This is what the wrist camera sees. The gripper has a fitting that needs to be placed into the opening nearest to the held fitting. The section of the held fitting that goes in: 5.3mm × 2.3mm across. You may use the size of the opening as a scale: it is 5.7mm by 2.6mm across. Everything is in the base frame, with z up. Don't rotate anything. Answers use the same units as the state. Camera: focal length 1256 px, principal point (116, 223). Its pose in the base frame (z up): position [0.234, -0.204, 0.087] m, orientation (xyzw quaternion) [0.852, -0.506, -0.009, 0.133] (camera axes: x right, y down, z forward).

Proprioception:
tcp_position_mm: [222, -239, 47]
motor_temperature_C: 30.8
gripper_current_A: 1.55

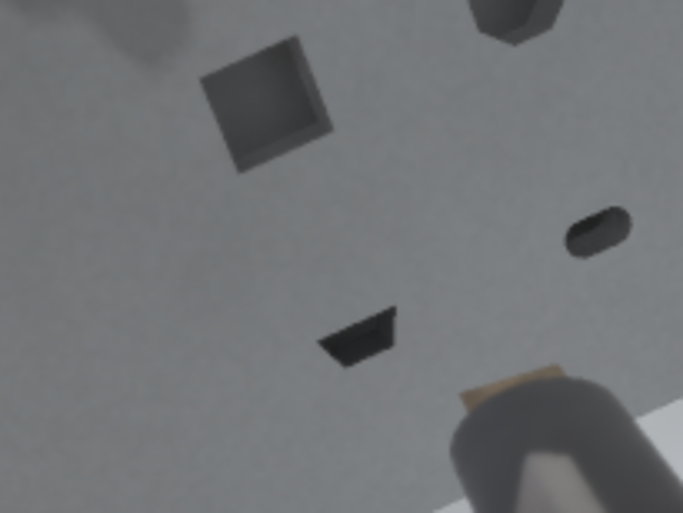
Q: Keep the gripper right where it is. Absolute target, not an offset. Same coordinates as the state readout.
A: [222, -239, 47]
